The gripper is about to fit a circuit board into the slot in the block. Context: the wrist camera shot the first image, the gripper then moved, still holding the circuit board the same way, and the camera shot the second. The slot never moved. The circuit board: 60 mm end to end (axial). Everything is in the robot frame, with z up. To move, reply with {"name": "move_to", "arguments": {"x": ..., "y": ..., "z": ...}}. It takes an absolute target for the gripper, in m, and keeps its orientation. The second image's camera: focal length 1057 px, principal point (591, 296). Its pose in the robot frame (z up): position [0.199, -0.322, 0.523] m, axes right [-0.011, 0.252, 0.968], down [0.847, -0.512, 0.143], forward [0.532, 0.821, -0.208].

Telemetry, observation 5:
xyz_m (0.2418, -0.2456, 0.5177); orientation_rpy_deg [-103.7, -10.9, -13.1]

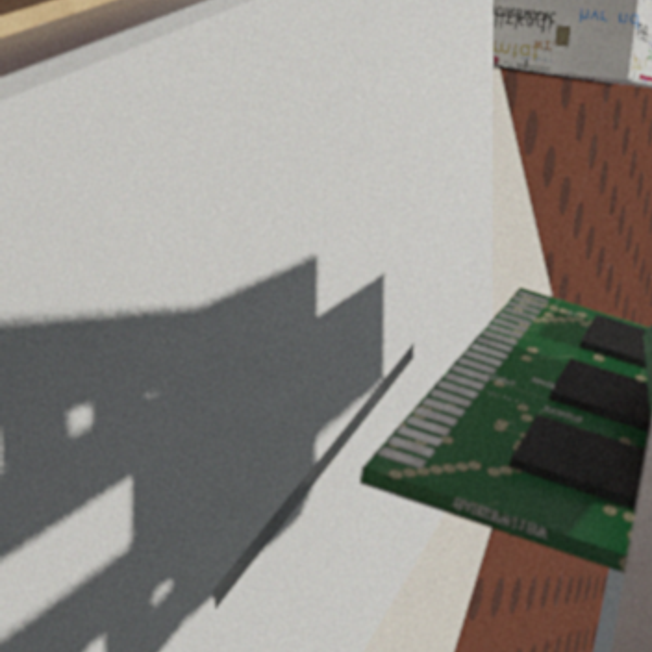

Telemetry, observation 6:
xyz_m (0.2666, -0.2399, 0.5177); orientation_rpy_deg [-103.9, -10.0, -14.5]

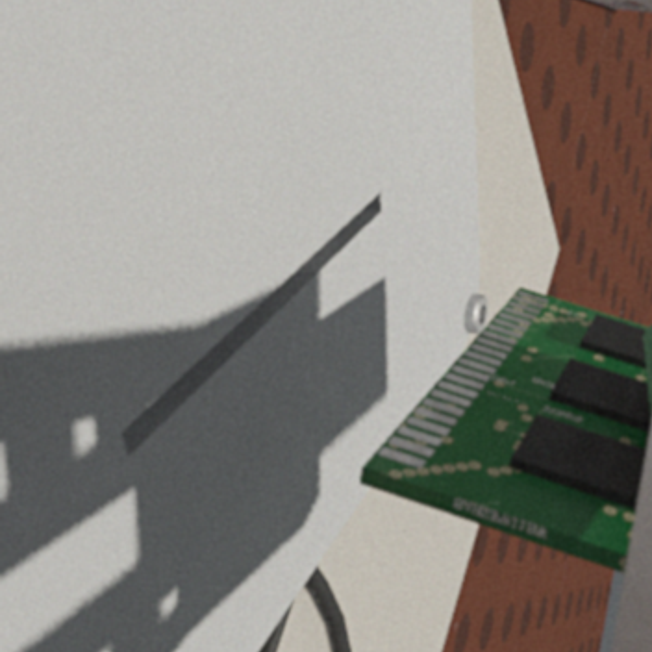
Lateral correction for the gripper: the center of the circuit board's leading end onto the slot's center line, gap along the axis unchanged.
{"name": "move_to", "arguments": {"x": 0.2616, "y": -0.2408, "z": 0.5177}}

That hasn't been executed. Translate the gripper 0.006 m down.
{"name": "move_to", "arguments": {"x": 0.2666, "y": -0.2399, "z": 0.5117}}
